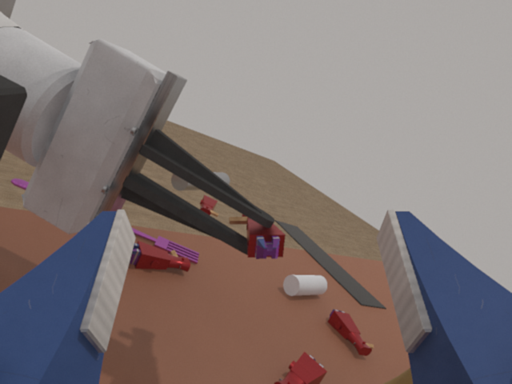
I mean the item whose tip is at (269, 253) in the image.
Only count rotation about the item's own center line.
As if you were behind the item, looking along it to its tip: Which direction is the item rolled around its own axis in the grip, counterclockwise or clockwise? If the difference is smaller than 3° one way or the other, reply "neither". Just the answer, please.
Clockwise

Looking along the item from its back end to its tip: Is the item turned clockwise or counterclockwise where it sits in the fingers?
Clockwise
